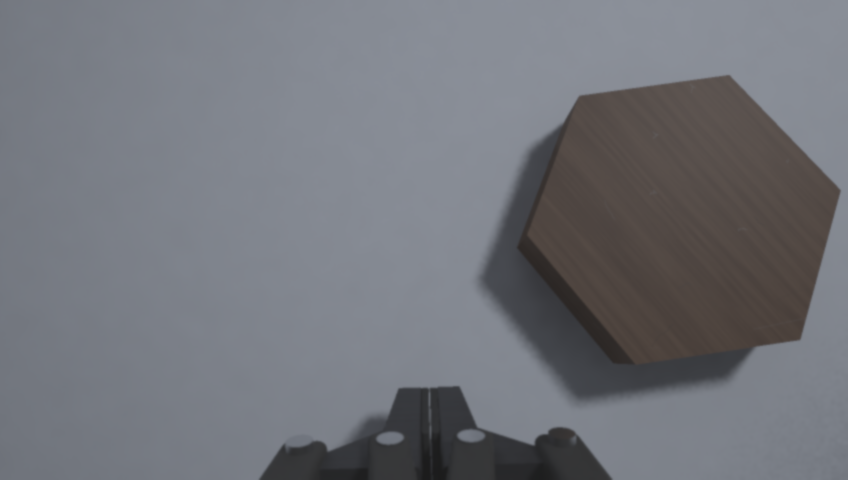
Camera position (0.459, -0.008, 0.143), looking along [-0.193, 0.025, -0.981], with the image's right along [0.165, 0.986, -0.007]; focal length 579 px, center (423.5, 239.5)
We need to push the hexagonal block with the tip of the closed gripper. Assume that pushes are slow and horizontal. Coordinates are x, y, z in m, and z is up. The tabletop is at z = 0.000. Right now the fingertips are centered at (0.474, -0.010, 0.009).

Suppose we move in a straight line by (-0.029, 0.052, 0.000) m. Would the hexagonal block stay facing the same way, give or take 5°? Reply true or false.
true

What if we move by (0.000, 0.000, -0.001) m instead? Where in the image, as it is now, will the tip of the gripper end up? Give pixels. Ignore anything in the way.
(430, 421)
